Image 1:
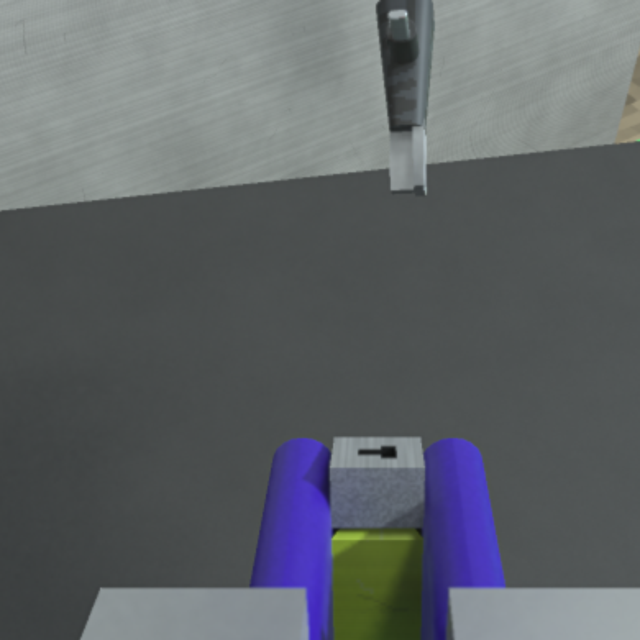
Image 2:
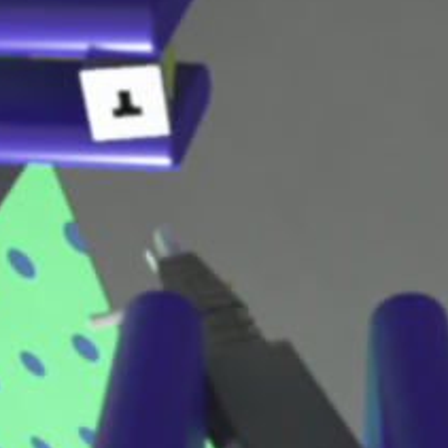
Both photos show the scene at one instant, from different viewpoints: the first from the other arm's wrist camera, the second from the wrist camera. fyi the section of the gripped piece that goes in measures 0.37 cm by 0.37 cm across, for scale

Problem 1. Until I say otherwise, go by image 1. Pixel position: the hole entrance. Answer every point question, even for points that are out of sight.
(377,451)
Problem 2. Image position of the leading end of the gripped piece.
(408,191)
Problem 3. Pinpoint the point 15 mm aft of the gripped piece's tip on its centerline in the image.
(406,50)
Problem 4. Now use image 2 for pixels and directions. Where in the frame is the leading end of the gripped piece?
(160,240)
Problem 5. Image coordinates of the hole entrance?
(125,103)
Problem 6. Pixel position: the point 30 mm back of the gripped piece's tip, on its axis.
(251,394)
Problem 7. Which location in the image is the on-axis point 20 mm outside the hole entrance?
(114,184)
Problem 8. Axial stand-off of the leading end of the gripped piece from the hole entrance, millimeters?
28 mm
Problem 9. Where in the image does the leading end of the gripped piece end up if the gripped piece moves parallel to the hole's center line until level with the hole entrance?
(170,121)
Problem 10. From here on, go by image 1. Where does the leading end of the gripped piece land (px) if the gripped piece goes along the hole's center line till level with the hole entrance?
(405,435)
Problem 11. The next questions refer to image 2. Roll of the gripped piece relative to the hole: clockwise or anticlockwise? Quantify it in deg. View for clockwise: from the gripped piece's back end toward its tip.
Clockwise, 6 degrees
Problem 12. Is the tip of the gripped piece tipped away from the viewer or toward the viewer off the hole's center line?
Away
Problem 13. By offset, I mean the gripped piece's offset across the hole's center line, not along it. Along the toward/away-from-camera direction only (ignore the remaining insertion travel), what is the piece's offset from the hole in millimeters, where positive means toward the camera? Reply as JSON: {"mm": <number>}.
{"mm": -2}
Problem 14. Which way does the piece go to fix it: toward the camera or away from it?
Toward the camera, 2 mm.
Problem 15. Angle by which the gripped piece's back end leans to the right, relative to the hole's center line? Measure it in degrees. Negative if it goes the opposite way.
20
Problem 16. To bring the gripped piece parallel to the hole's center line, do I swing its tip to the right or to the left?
Right
